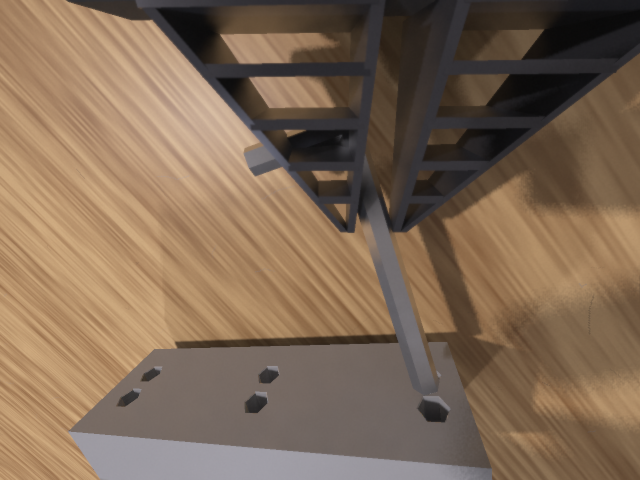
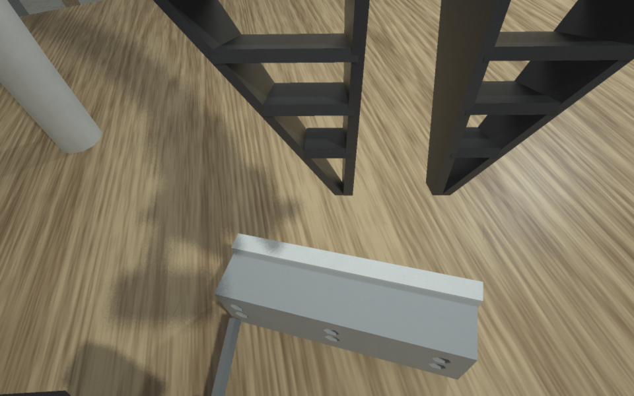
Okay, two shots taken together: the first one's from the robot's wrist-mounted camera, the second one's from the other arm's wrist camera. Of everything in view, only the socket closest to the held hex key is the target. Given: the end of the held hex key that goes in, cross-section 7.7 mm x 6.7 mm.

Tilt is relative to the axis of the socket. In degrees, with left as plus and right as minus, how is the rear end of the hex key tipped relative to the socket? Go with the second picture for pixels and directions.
-11°
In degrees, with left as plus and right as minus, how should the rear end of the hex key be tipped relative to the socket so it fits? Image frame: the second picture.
+11°
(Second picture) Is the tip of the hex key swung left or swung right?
It's swung left.
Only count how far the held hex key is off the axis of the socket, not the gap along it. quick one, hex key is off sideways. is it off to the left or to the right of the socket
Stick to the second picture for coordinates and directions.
to the right
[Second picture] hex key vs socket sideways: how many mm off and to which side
2 mm, right
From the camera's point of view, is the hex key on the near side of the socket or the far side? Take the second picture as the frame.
The far side.
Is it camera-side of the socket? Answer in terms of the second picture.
No.
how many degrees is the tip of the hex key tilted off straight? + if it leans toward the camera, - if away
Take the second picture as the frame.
+4°
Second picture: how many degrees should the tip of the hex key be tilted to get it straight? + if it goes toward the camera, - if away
-4°
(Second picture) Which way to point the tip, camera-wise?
Away from the camera.
